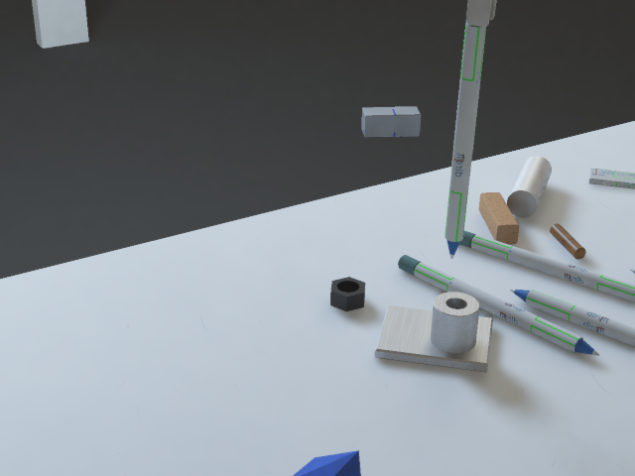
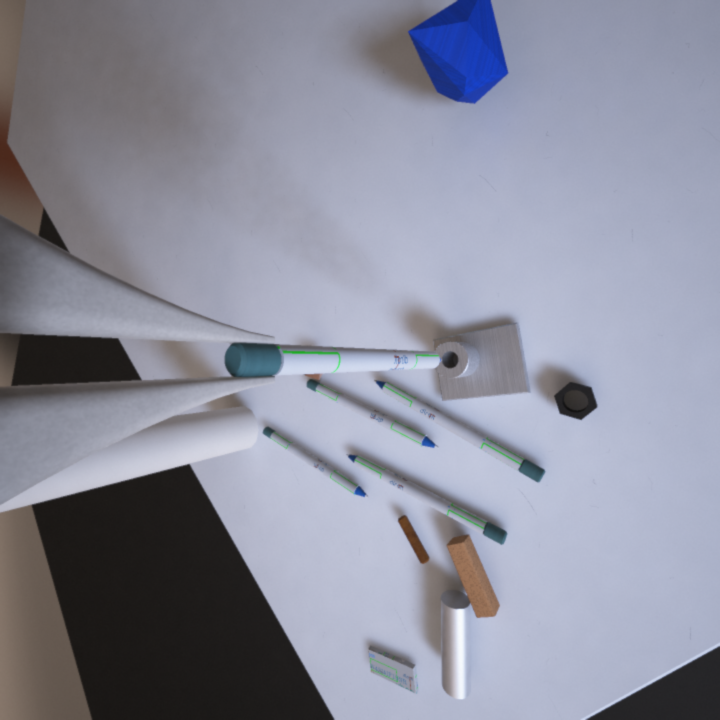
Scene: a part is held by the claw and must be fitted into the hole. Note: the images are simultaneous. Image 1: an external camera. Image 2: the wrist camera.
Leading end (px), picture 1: (451, 258)
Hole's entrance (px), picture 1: (456, 303)
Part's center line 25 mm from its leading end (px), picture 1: (456, 215)
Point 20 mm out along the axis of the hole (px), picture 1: (459, 270)
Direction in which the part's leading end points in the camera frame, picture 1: [-0.02, 0.87, 0.49]
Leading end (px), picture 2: (441, 359)
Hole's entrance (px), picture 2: (450, 359)
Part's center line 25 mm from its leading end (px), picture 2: (421, 359)
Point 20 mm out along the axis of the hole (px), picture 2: (437, 360)
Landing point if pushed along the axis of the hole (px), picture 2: (456, 359)
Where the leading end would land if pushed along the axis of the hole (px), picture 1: (447, 302)
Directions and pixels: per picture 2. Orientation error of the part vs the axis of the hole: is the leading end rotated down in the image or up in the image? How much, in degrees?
1° down
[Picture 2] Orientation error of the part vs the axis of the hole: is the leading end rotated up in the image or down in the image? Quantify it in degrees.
1° down
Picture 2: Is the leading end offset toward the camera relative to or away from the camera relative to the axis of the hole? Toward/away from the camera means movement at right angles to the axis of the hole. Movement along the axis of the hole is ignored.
Toward
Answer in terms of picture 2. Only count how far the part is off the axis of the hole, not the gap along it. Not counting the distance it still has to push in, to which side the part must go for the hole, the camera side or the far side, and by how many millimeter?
To the far side, 4.5 mm.
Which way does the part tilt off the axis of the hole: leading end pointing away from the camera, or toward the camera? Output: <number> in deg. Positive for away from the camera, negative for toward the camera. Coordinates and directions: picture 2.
-1
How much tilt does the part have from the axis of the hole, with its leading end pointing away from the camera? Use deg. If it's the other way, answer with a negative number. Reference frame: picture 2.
-1
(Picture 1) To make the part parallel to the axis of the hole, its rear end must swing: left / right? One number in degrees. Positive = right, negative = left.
-1
